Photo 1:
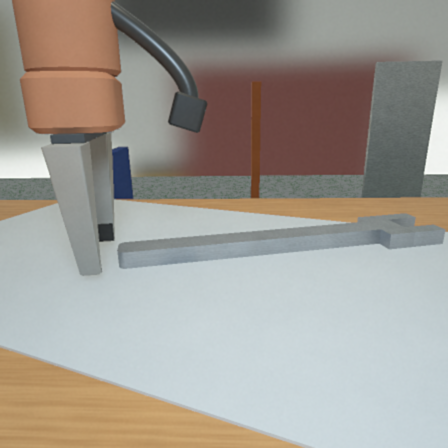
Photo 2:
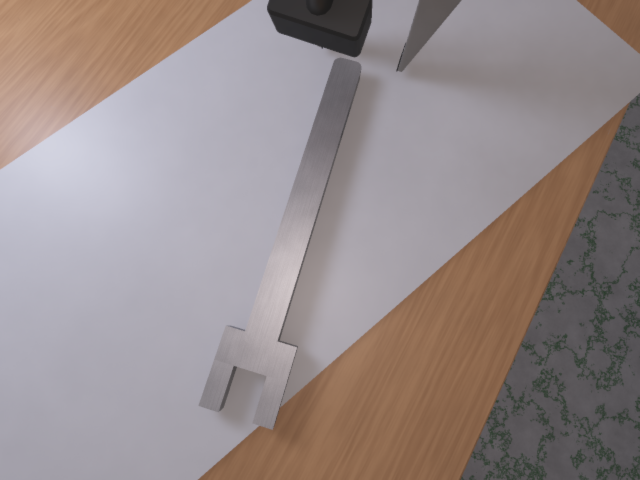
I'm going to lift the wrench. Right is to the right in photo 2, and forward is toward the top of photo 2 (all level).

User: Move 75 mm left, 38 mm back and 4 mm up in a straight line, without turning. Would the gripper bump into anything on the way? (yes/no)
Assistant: yes
